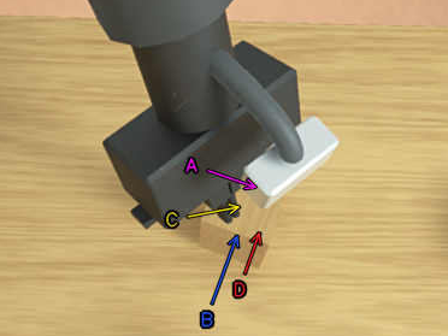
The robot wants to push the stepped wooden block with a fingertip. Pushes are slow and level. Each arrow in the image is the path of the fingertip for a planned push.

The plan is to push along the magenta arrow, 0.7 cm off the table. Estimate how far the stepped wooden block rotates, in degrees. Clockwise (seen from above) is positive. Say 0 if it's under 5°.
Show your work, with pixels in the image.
The push goes from (207, 170) to (255, 187).
In the image, it goes mostly right.
The center of mass is at (241, 220). Projected to the push's height, it's at (239, 228).
The push's line passes above the center of mass.
Pushing right, above the center of mass, turns it clockwise.
Answer: 31
